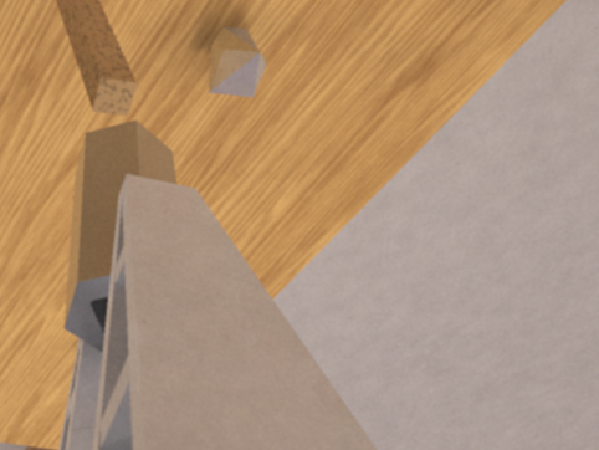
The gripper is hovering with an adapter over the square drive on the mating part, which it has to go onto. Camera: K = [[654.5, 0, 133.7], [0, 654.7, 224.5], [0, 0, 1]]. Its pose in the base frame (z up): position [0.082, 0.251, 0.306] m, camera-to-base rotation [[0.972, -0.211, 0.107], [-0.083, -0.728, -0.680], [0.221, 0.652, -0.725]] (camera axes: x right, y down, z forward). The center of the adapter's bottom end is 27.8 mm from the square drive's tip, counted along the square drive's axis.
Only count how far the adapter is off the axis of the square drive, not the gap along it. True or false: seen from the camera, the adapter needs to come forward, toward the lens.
False
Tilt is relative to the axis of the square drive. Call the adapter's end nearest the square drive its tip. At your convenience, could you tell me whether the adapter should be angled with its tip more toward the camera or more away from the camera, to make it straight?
Toward
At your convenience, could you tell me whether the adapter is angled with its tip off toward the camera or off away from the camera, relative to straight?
Away
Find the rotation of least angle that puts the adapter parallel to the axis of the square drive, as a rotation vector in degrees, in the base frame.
[4, 11, 0]
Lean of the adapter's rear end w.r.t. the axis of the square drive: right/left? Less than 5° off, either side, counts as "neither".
left
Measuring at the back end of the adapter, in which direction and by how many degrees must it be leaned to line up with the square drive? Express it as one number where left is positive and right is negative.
-10°
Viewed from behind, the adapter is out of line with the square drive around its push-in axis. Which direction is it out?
Counterclockwise
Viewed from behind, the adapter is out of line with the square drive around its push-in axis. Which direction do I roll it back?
Clockwise
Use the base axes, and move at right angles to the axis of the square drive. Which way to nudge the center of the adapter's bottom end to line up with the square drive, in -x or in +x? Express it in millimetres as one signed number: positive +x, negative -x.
4
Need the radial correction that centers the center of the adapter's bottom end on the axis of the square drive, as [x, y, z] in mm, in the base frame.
[3.7, -1.1, 0.0]
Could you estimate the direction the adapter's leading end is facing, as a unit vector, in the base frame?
[0.19, -0.07, -0.98]
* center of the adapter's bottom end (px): (123, 162)
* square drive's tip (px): (114, 97)
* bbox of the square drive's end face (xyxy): [92, 77, 137, 115]
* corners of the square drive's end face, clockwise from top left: (101, 77), (137, 82), (127, 115), (92, 111)
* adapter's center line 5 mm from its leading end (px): (123, 175)
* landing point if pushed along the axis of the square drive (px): (99, 96)
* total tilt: 12°
